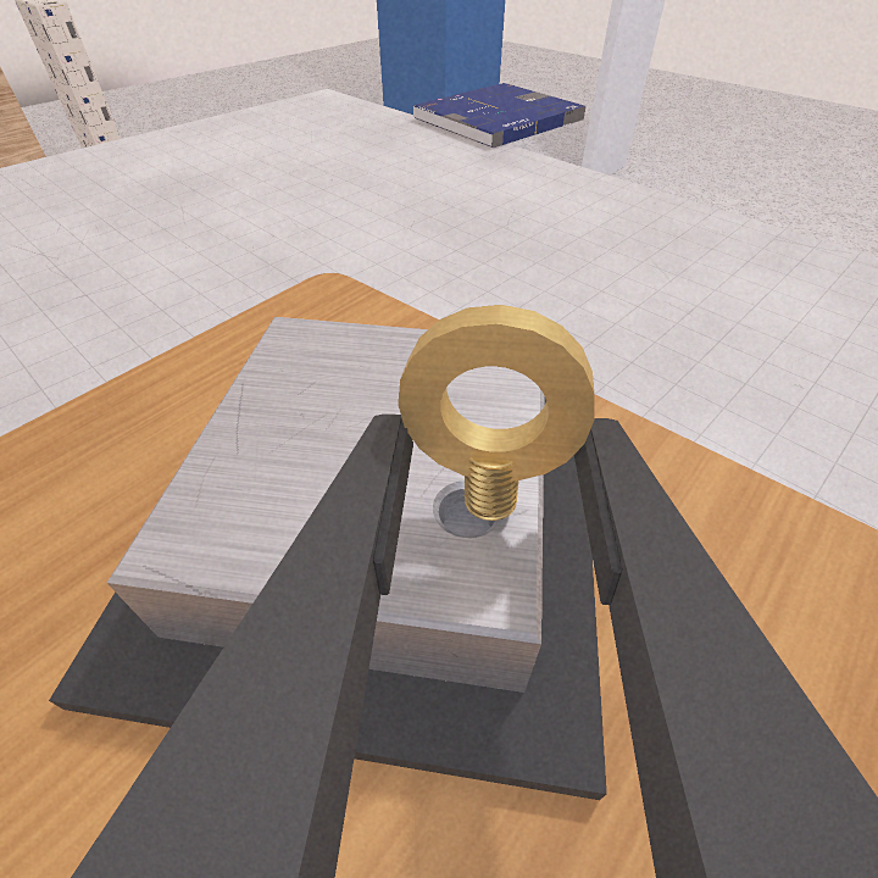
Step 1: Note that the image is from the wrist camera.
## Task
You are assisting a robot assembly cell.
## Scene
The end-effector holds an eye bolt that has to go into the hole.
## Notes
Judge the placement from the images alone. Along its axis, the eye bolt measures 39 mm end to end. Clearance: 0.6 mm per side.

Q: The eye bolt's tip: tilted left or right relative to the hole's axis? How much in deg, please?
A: Right, 3 degrees
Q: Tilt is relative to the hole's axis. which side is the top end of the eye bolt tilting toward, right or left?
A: left
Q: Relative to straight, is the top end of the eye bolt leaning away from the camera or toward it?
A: It leans 6 degrees away from the camera.
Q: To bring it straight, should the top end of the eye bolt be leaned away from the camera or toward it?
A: Lean it 6 degrees toward the camera.
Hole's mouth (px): (467, 508)
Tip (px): (490, 502)
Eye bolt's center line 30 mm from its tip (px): (496, 367)
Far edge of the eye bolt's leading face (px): (491, 483)
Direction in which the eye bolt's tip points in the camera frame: [0.03, 0.76, 0.65]
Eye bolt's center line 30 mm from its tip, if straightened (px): (504, 379)
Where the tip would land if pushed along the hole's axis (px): (489, 508)
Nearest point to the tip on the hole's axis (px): (468, 501)
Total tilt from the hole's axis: 6 degrees
